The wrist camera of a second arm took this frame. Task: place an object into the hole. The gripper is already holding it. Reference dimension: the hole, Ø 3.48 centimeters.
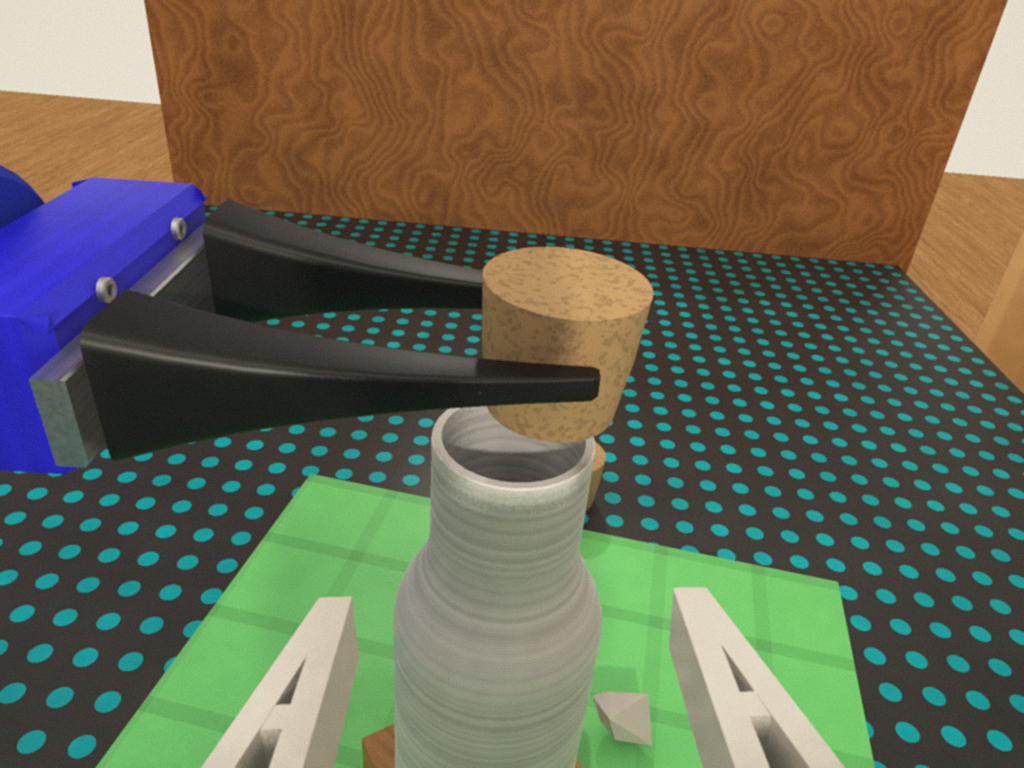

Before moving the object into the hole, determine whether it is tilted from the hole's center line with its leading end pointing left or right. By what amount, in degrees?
Left, 1°
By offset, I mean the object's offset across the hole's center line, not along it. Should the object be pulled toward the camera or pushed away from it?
pushed
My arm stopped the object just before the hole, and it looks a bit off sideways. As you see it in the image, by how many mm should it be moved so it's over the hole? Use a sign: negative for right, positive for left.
+7.6 mm
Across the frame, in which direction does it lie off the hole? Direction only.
right
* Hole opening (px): [513, 436]
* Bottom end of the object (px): [549, 403]
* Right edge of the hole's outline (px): [585, 444]
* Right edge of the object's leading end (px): [613, 411]
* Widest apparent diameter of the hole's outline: 144 px
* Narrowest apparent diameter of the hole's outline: 84 px
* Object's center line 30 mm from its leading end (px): [567, 286]
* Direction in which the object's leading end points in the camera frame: [-0.10, 0.84, 0.53]
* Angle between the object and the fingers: 92°
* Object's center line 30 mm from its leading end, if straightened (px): [563, 285]
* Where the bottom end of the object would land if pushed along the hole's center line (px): [545, 442]
